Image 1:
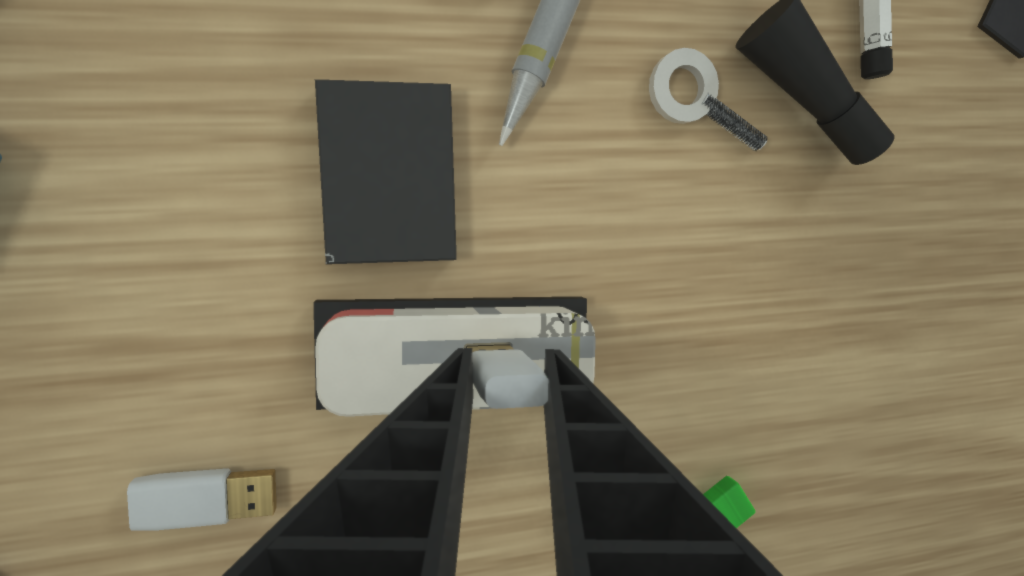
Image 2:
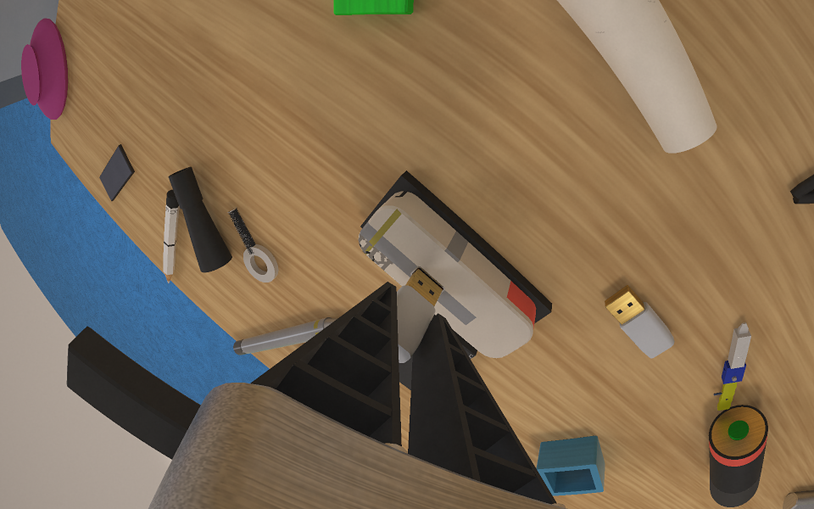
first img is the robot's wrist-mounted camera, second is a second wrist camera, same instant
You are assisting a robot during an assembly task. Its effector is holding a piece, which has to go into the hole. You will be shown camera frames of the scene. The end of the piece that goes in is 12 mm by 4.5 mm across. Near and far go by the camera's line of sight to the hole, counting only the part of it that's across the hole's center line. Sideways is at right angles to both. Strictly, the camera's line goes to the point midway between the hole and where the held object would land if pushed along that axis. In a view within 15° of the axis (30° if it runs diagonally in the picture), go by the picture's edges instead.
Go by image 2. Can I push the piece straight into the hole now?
Yes. It's lined up and straight, so push it straight in.

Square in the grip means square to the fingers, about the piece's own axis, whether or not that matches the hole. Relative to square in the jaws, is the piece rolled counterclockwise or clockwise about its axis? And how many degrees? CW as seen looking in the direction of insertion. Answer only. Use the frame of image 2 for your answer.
0.0°

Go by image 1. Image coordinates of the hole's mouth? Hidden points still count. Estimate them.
(488, 353)

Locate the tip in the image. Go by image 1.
(488, 353)

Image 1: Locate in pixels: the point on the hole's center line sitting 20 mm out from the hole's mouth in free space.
(502, 372)

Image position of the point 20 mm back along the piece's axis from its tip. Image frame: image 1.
(503, 372)

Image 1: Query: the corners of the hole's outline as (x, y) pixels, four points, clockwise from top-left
(465, 345), (510, 344), (510, 361), (465, 363)

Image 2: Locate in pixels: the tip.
(427, 282)

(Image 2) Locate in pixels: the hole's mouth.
(427, 281)

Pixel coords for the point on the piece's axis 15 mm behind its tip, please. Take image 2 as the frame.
(413, 306)

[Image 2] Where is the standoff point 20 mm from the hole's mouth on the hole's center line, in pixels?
(409, 314)

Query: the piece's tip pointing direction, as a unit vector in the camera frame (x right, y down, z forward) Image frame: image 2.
[0.35, -0.49, 0.80]

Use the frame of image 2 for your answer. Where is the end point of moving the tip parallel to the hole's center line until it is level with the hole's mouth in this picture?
(427, 281)

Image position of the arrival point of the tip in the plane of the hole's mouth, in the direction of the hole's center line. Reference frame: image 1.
(488, 353)
